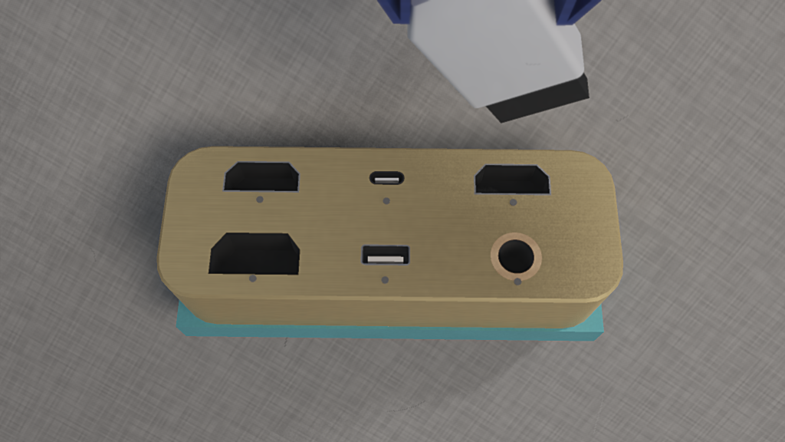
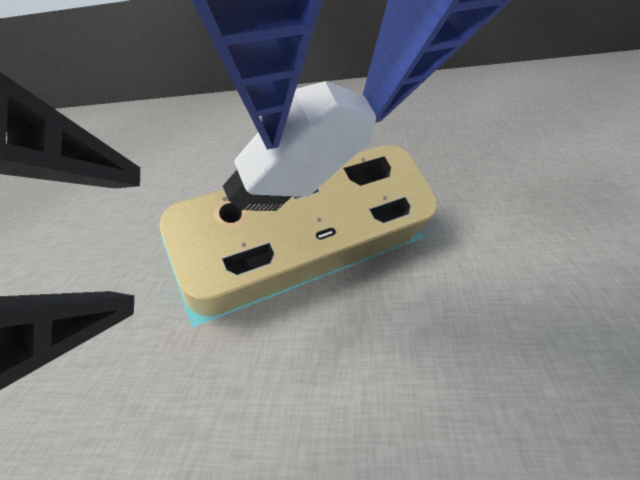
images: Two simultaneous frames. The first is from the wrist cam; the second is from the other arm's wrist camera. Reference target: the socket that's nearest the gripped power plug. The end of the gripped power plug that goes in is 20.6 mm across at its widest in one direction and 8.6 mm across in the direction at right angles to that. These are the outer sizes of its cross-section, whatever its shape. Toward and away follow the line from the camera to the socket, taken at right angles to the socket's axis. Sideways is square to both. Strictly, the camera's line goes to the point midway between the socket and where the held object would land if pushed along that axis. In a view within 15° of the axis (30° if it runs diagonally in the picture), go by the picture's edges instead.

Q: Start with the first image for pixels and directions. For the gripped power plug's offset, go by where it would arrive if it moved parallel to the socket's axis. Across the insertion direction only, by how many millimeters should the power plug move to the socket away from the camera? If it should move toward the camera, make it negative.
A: +2 mm
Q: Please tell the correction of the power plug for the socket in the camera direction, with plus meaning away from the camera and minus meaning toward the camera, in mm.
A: +2 mm
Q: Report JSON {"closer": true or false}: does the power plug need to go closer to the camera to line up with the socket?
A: {"closer": false}
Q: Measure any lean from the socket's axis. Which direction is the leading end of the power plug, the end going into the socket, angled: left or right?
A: right
